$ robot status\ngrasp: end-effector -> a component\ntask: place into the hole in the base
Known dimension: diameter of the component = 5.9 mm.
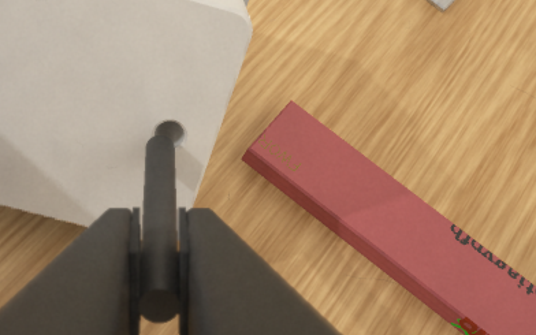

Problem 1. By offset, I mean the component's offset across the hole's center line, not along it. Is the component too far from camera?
Yes
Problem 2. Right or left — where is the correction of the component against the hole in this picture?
Right
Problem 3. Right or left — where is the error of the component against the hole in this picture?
Left
